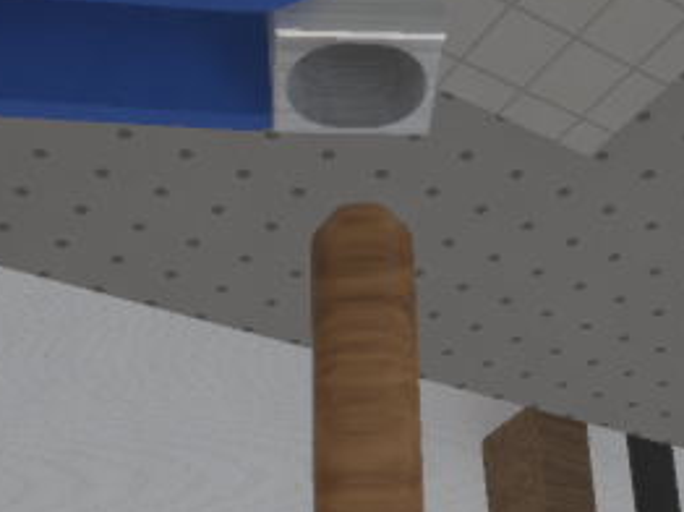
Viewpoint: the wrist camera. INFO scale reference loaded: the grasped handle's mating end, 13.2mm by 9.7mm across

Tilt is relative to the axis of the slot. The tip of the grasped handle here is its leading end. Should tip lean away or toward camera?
toward
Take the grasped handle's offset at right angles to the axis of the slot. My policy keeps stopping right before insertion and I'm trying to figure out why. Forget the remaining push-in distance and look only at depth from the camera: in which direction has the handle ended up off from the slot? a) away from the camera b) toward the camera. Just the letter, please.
a
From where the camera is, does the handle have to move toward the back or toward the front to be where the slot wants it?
front
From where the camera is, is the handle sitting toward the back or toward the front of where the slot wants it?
back
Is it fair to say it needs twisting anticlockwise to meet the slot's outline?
No
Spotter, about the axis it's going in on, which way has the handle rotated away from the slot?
Counterclockwise
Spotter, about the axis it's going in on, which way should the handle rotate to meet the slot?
Clockwise
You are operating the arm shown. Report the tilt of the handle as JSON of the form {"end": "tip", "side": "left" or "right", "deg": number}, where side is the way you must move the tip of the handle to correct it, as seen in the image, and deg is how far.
{"end": "tip", "side": "left", "deg": 2}
